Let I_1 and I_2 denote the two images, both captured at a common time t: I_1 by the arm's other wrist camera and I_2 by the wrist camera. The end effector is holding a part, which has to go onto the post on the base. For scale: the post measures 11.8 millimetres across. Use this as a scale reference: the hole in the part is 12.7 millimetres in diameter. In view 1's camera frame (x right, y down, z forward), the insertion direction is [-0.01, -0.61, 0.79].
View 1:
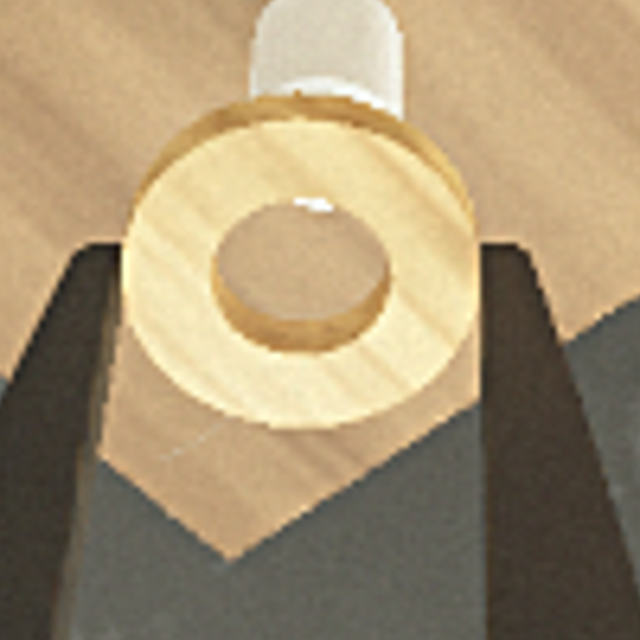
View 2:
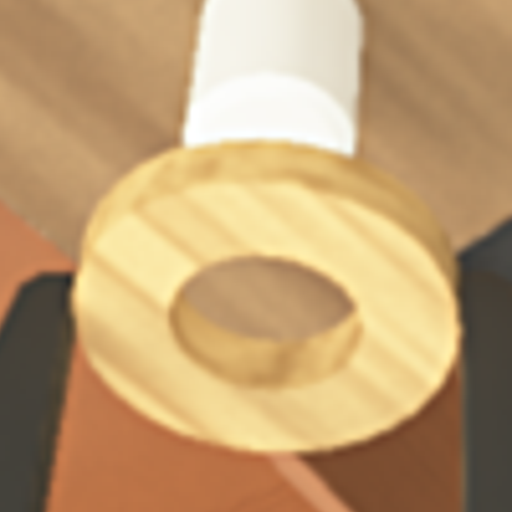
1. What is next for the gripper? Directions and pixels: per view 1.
Tilt the part's back end 5° away from the camera, pivoting on its leading end. Shift the part 1 mm right. Then guide it straight on.
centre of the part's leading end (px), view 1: (301, 246)
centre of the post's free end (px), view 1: (320, 151)
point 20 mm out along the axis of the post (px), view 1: (310, 311)
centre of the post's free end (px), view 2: (269, 153)
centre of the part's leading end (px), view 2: (271, 275)
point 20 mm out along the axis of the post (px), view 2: (251, 340)
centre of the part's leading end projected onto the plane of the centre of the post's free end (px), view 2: (282, 158)
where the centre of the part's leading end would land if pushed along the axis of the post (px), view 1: (308, 146)
